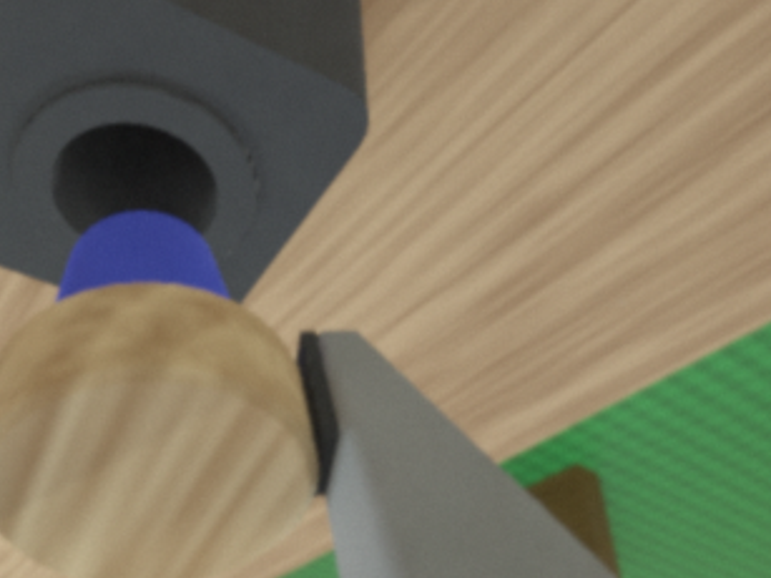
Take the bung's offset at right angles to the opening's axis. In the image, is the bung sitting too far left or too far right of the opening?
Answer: Right
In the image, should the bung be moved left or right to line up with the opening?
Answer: Left
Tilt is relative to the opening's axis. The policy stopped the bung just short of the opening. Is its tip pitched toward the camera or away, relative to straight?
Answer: Its tip is pitched away from the camera.
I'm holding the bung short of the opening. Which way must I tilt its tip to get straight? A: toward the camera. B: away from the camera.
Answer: A
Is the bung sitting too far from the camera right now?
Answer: No
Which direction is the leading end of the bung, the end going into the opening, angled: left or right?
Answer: left
